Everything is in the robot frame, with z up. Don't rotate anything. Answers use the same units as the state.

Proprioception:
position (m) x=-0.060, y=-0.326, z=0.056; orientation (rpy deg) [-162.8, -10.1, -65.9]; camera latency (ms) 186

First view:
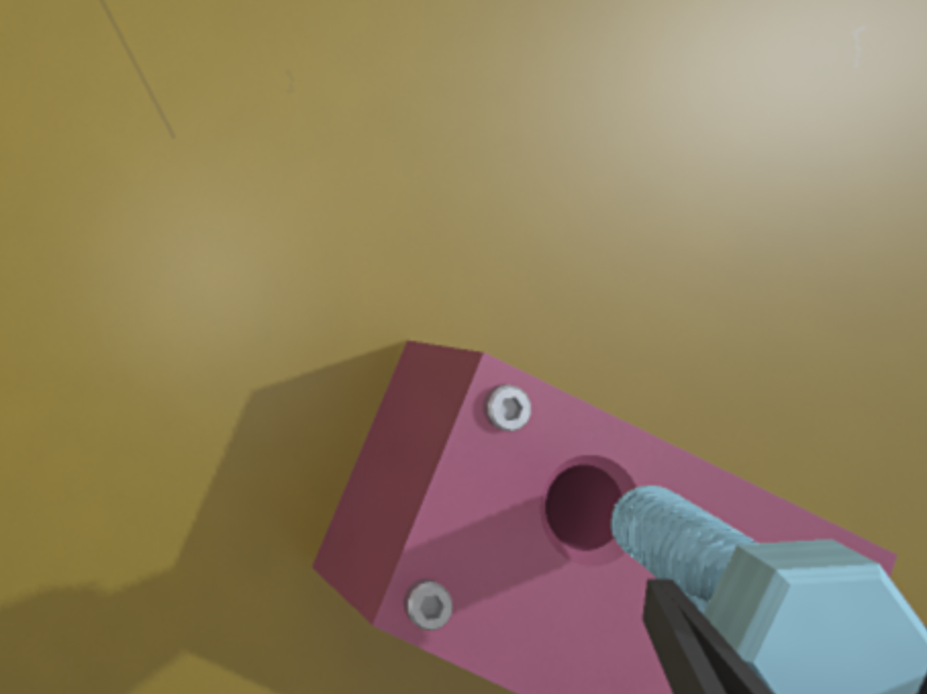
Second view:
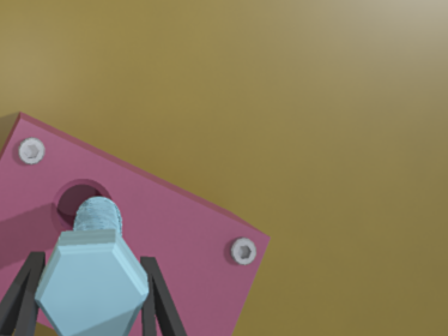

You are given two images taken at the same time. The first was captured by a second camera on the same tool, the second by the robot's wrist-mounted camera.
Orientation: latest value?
[-162.8, -10.1, -65.9]
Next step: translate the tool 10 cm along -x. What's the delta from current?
x=-0.100, y=0.000, z=0.000
